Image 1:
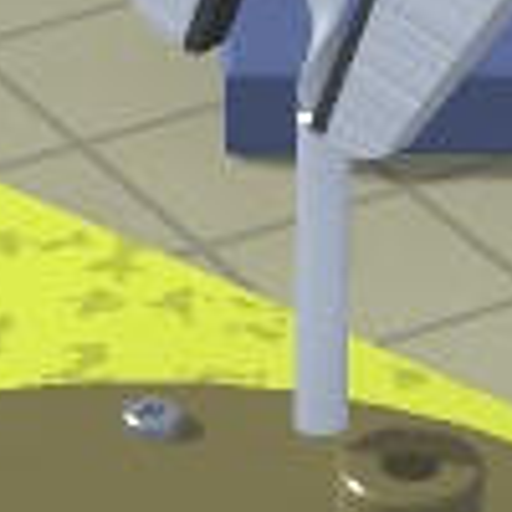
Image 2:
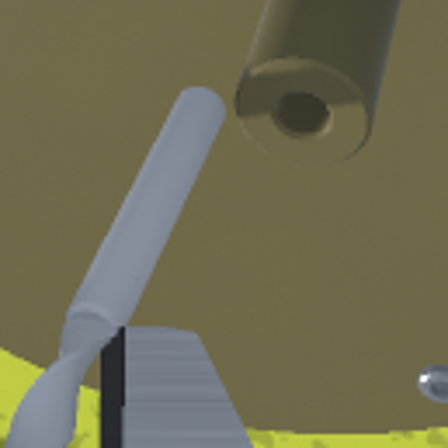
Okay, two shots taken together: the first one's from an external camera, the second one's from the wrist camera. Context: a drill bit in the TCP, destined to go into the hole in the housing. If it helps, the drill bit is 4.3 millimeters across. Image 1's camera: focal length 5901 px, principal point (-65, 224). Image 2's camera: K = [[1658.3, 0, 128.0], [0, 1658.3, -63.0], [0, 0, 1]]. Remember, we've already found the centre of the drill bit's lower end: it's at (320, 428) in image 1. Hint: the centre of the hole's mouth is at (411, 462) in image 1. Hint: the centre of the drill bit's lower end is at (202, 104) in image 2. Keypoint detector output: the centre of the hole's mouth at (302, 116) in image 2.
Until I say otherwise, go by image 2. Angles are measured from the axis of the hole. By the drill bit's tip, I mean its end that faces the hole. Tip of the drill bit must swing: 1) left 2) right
1

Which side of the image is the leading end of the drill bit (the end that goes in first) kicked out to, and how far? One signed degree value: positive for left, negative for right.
-4°
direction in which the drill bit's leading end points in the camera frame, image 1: [0.02, 0.90, 0.43]
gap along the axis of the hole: 0 mm
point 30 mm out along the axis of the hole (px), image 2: (224, 391)

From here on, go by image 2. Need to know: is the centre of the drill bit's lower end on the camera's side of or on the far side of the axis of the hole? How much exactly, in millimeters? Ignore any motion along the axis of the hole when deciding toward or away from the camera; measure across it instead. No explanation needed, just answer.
far side, 2 mm

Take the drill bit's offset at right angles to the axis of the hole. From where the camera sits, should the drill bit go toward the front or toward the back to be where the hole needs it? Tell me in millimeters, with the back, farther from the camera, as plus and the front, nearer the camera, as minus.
-2 mm
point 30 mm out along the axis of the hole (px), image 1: (421, 136)
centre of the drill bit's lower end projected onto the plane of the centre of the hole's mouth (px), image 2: (203, 102)
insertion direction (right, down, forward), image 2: [0.26, -0.56, 0.79]
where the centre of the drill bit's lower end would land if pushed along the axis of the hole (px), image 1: (320, 431)

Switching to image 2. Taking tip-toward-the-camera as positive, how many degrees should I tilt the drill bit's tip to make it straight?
3 degrees
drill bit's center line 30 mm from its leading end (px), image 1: (324, 88)

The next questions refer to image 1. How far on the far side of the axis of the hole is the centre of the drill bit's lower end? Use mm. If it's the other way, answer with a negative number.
4

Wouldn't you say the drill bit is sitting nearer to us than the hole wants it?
No

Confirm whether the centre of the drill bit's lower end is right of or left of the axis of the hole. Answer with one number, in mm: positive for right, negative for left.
-7
